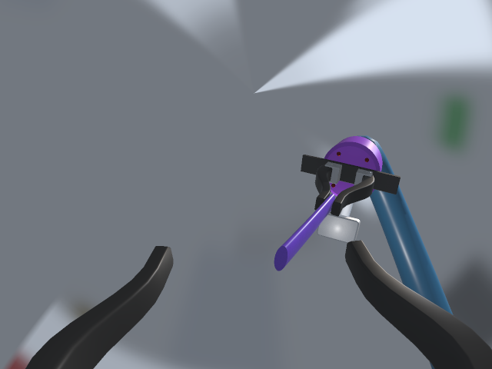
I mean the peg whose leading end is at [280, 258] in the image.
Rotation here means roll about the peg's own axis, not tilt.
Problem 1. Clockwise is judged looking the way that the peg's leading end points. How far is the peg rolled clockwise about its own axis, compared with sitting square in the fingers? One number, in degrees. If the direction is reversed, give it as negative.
-4
